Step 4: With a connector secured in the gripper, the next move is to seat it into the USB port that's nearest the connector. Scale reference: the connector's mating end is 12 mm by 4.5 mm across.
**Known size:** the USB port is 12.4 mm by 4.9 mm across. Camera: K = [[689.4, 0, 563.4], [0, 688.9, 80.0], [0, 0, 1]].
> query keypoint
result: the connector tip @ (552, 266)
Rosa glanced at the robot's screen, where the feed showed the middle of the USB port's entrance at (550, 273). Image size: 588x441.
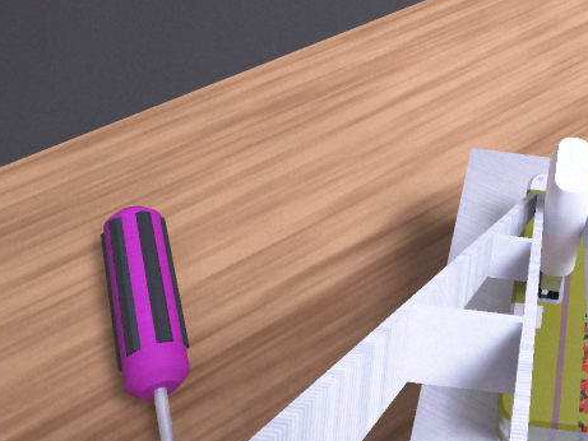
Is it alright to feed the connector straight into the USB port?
Yes. It's lined up and straight, so slide it straight in.
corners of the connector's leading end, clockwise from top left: (545, 241), (564, 243), (559, 292), (539, 289)
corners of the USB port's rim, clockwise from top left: (543, 248), (563, 250), (558, 300), (537, 297)
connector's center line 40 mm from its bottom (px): (571, 172)
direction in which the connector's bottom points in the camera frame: [-0.10, 0.64, 0.76]
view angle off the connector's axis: 25 deg
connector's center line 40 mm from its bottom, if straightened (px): (571, 172)
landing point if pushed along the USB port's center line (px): (550, 273)
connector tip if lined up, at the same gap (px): (552, 266)
